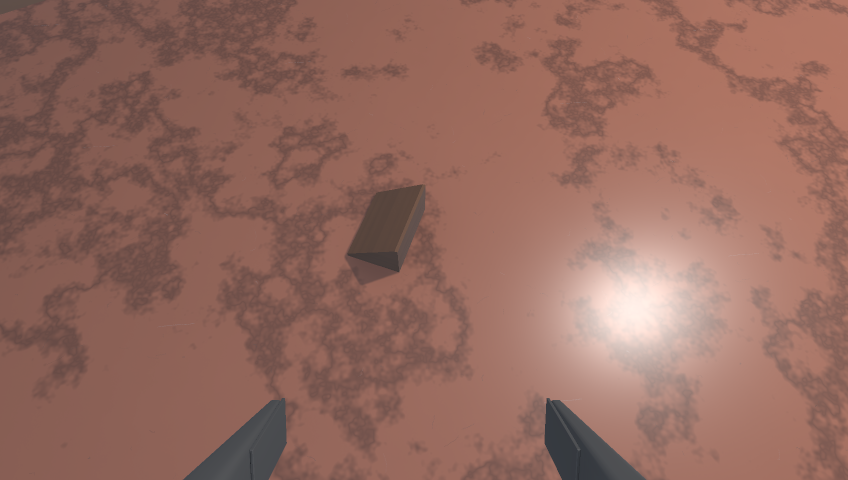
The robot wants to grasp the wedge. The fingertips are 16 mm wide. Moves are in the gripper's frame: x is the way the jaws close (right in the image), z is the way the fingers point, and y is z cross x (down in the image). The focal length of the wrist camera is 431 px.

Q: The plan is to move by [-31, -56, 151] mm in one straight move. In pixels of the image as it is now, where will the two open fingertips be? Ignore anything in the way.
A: [306, 212] and [434, 213]

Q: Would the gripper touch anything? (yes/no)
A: no

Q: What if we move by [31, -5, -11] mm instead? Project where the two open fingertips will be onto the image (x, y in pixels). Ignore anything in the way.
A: [379, 426] and [659, 426]

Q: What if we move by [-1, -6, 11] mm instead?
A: [291, 387] and [534, 387]

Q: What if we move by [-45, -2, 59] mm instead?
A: [226, 345] and [410, 346]

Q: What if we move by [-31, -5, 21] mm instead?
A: [217, 377] and [445, 377]

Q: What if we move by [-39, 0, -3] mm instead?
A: [158, 426] and [424, 426]

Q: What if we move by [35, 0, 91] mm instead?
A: [403, 327] and [560, 327]
